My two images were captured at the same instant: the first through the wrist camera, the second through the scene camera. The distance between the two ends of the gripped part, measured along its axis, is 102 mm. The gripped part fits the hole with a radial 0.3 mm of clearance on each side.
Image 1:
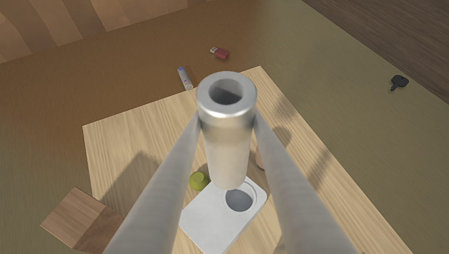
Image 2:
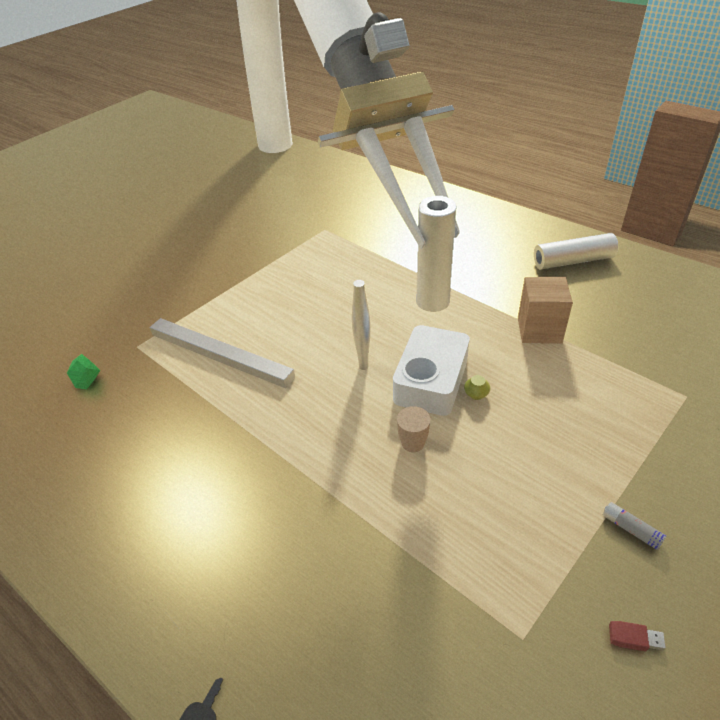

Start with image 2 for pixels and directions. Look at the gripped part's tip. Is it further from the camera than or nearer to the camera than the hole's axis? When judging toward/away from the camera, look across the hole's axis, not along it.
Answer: further
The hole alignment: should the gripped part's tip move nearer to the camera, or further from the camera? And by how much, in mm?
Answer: 10.2 mm nearer
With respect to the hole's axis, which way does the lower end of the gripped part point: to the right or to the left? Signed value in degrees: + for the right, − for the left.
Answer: 0
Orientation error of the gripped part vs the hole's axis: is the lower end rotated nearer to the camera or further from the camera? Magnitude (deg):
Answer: 0 degrees
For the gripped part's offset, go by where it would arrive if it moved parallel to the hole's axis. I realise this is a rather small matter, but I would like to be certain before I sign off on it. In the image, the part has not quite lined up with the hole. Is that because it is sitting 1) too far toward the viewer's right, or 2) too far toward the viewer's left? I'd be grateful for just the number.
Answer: 1
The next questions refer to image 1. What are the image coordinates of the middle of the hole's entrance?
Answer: (239, 197)
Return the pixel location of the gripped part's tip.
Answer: (227, 172)
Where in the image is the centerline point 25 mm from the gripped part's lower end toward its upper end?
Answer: (227, 159)
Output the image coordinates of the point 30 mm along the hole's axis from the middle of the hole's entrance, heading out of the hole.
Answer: (240, 188)
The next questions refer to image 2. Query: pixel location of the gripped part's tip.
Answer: (432, 301)
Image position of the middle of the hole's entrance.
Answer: (420, 368)
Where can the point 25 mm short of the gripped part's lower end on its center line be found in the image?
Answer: (433, 279)
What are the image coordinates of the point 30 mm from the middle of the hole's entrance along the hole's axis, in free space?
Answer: (421, 347)
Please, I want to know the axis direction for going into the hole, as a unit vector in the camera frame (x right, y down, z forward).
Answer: [0.05, 0.72, 0.70]
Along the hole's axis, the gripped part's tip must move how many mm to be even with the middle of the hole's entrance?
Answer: 81.2 mm
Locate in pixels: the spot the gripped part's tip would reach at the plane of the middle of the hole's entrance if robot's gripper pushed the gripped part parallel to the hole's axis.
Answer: (430, 362)
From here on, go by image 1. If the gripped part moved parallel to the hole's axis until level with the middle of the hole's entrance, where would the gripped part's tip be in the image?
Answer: (228, 201)
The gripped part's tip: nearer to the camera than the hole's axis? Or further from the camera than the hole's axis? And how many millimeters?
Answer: 5.2 mm nearer
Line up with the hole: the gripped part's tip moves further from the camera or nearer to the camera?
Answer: further
